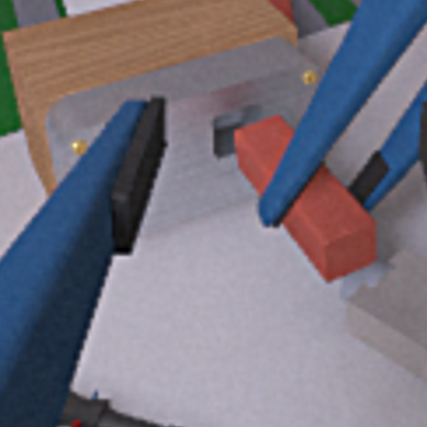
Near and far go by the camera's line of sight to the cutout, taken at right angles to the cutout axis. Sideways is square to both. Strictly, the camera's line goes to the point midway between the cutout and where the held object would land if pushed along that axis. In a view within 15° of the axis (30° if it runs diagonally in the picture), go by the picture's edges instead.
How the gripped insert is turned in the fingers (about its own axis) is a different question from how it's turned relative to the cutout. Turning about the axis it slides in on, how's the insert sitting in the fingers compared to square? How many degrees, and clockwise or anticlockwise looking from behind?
30 degrees anticlockwise

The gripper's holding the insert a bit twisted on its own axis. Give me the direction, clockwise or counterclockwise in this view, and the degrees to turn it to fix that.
Clockwise, 30°

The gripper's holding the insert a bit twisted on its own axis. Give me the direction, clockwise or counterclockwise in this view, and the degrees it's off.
Counterclockwise, 30°

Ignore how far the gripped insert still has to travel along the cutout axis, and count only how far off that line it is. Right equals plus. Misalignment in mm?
3.2 mm

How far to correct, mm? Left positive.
3.2 mm

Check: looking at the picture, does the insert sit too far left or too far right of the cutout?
Too far right
